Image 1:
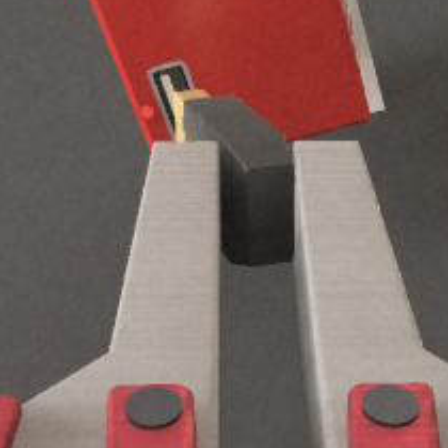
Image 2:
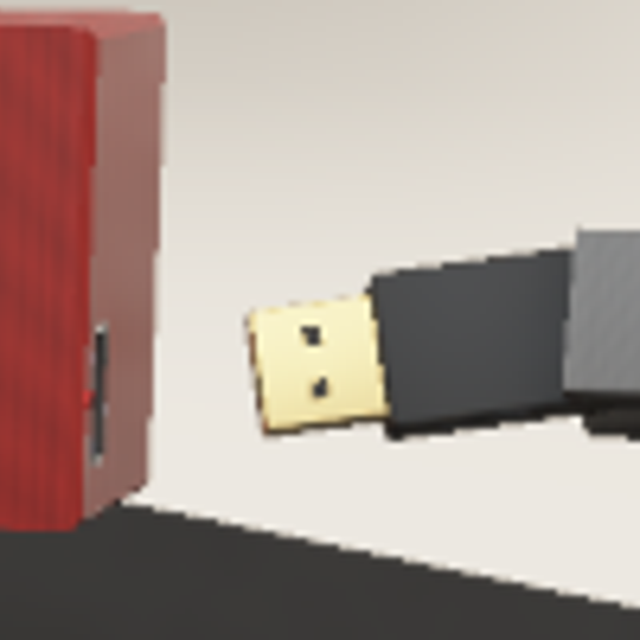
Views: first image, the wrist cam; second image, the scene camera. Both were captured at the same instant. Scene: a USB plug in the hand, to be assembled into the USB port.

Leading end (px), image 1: (190, 130)
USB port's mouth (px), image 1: (179, 102)
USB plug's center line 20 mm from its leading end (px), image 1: (226, 168)
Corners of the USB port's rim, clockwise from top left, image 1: (151, 72), (181, 64), (205, 131), (176, 139)
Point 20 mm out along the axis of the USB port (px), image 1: (174, 166)
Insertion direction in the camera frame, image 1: [-0.01, -0.56, 0.83]
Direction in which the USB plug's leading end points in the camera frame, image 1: [-0.27, -0.33, 0.91]
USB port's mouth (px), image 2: (99, 394)
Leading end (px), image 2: (255, 375)
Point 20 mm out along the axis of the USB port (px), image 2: (302, 402)
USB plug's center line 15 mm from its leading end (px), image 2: (408, 354)
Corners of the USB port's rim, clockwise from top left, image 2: (96, 332), (106, 328), (102, 454), (91, 459)
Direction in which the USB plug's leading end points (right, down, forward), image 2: [-0.99, 0.13, 0.03]
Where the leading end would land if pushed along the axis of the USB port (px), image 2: (106, 369)
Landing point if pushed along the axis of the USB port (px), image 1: (192, 85)
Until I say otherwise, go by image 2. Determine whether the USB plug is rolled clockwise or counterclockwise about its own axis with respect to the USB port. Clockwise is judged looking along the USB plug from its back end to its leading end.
Clockwise
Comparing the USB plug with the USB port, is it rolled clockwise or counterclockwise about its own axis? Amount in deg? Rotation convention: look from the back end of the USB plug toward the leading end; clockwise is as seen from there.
17° clockwise
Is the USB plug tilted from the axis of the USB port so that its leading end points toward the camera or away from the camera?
Toward
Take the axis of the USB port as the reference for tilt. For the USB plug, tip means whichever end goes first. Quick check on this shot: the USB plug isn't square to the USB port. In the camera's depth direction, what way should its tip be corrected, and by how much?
Away from the camera, 18°
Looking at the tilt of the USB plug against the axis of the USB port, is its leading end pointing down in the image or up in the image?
Down
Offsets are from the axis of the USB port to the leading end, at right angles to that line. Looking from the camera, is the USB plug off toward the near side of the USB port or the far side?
Far side
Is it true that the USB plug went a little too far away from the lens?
Yes
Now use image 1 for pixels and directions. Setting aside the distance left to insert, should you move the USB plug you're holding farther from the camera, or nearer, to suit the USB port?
Farther
